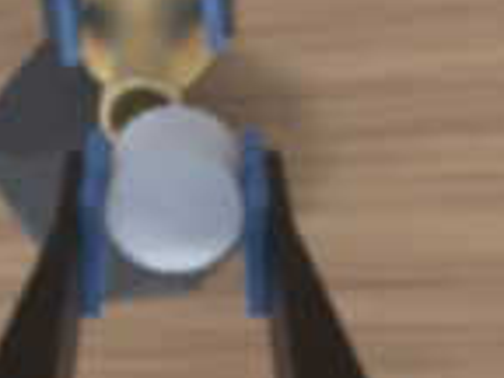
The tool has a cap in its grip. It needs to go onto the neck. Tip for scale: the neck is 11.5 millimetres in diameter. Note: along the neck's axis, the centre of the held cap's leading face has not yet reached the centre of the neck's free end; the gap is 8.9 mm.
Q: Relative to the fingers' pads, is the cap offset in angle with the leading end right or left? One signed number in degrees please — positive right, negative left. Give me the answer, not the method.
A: 1
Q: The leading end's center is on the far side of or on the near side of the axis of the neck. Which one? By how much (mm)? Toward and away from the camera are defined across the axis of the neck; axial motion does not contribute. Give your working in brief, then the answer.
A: Leading end at (175, 164), neck at (141, 118)
Gap along the axis ≈ 8.9 mm
Pushed straight on, it lands at (175, 135)
Its miss has a component of 16.7 px to the far side
Scale that way ≈ 6.49 px/mm
Offset = 16.7 / 6.49 = 2.6 mm
Final answer: far side, 2.6 mm
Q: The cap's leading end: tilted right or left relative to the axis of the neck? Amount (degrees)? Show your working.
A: Leading end at (175, 164)
10 mm back along its center line: (174, 203)
If it were straight, that would be at (175, 200)
The difference has a component of 1.4 px left
At about 7.8 px/mm, that's 1.4 / 7.8 = 0.2 mm
Its tail end leans asin(0.2 / 10) = 1° that way, so its leading end points right
Final answer: right, 1 degree
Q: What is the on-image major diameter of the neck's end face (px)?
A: 81 px
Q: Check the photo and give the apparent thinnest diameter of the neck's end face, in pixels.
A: 74 px
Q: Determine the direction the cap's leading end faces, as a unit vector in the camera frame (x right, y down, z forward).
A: [0.02, -0.31, 0.95]
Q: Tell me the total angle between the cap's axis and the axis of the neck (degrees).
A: 2 degrees
